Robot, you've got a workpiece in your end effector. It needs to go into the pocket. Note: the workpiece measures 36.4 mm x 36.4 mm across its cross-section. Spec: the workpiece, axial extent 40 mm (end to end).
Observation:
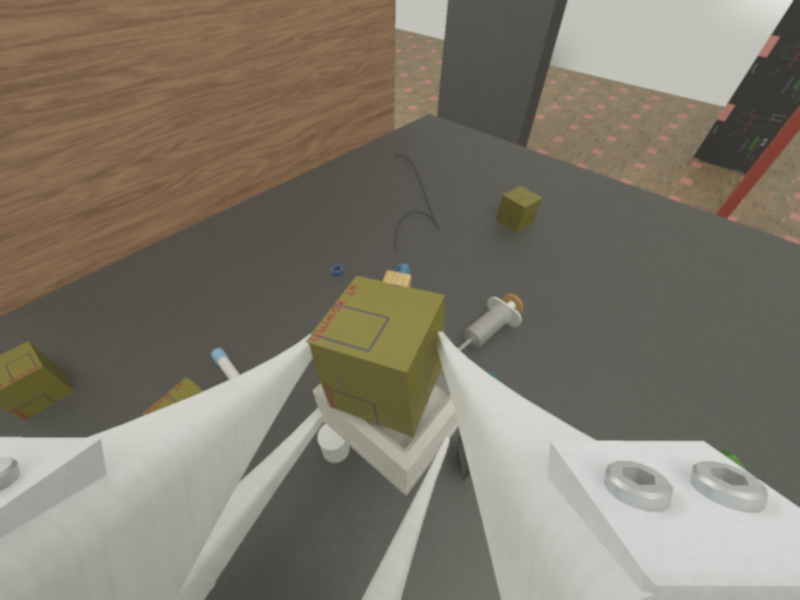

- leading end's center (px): [389, 384]
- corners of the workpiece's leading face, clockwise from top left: [369, 342], [444, 363], [413, 437], [329, 407]
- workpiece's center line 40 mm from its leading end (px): [378, 317]
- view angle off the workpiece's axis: 35.1 deg
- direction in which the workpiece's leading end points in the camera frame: [0.07, 0.74, 0.67]
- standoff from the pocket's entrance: 0.0070 m
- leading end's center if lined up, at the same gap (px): [398, 375]
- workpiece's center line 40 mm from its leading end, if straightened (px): [386, 322]
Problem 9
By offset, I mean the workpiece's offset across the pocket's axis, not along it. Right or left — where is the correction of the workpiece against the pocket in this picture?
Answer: Right
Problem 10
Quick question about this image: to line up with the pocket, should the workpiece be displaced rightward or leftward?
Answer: It should be displaced rightward.
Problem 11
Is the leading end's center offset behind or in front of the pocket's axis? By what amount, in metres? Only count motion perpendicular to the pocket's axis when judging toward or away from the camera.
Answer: in front, 0.0045 m
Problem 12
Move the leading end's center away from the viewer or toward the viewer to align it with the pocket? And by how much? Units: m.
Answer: away, 0.0045 m
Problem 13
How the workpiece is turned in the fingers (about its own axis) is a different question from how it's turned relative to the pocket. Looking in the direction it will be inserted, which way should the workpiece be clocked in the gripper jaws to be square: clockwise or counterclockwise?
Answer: Counterclockwise
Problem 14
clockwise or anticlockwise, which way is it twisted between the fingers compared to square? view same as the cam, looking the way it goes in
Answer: clockwise
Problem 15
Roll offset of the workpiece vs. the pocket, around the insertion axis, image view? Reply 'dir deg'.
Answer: ccw 16.8
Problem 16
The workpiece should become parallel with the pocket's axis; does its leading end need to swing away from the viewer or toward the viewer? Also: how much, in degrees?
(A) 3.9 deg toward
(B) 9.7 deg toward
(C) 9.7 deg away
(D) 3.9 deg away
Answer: D
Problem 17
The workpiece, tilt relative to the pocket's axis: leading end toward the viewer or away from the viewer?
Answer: toward
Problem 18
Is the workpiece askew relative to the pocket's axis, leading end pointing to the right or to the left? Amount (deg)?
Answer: right, 4.3 deg
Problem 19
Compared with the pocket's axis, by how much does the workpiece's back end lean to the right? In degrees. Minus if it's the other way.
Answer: -4.3
